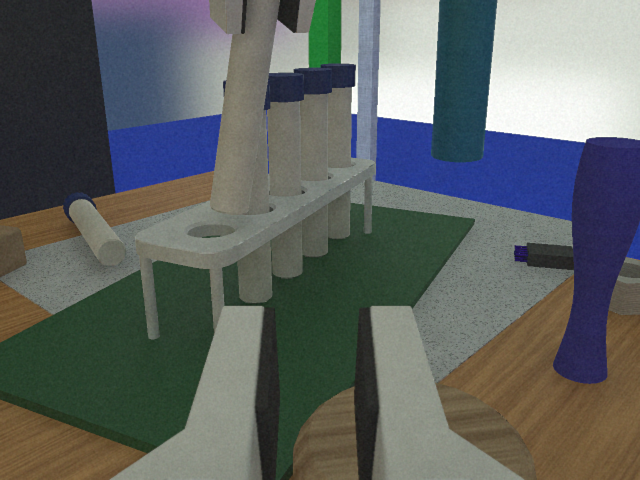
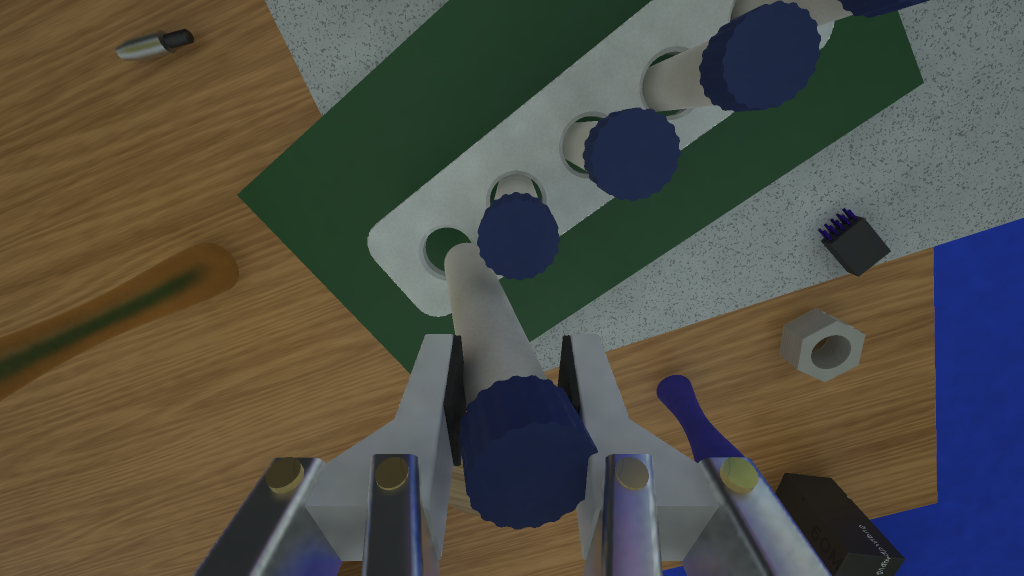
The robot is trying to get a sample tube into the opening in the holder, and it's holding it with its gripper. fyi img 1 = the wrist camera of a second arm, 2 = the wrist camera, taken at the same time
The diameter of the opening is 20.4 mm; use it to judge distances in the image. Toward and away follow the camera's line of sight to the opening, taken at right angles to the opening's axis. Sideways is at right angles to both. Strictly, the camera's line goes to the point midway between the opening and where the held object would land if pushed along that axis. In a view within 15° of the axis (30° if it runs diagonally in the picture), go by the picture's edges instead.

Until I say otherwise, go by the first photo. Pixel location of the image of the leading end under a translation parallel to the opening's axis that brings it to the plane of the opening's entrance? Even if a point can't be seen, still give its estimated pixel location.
(229, 226)
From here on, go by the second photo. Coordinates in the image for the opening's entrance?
(448, 253)
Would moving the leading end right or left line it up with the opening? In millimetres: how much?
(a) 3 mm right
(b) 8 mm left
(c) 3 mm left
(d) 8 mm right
b
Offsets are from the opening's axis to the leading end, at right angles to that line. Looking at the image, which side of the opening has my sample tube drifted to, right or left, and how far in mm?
Right, 8 mm
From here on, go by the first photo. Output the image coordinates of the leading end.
(228, 210)
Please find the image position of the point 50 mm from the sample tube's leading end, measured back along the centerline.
(245, 93)
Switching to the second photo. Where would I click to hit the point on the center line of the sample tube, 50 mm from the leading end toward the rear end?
(483, 318)
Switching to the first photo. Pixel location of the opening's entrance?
(211, 228)
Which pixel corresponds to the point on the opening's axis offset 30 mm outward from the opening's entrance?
(206, 160)
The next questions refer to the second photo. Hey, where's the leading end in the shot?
(466, 263)
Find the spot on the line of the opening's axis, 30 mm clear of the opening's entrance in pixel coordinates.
(435, 278)
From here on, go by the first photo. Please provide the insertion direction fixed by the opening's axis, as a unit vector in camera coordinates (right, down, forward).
[0.01, 0.94, 0.34]
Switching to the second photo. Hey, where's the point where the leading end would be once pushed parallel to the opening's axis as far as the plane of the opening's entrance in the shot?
(468, 257)
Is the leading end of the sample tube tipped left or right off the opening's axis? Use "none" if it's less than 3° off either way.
left
